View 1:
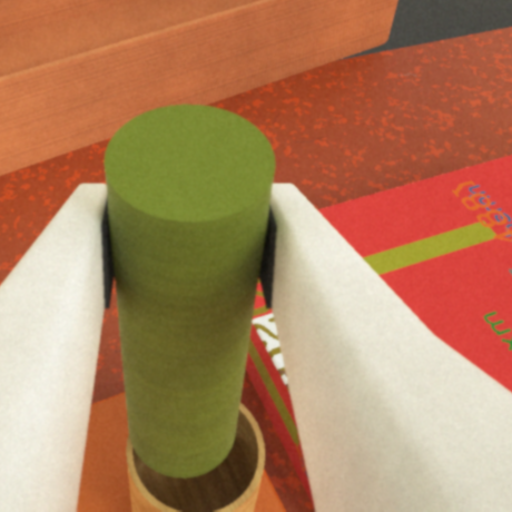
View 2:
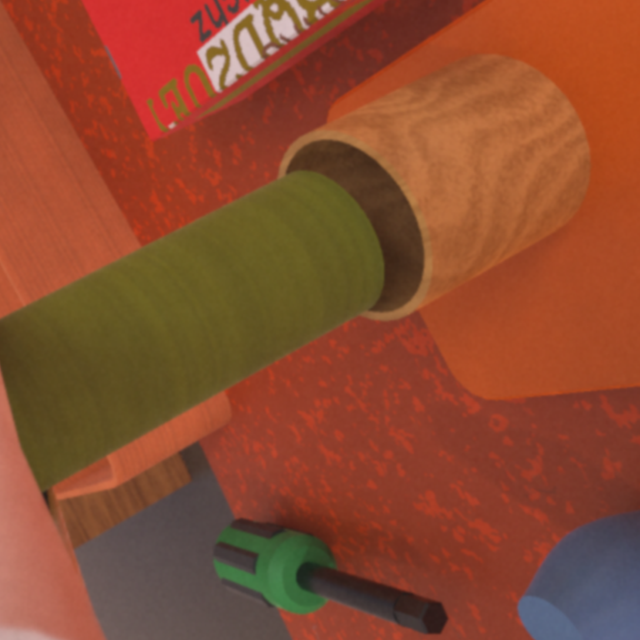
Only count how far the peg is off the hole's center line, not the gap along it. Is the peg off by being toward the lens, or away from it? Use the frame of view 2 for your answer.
Away from the lens, 6.7 mm.
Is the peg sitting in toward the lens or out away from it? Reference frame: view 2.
out
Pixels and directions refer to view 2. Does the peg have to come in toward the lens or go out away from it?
in
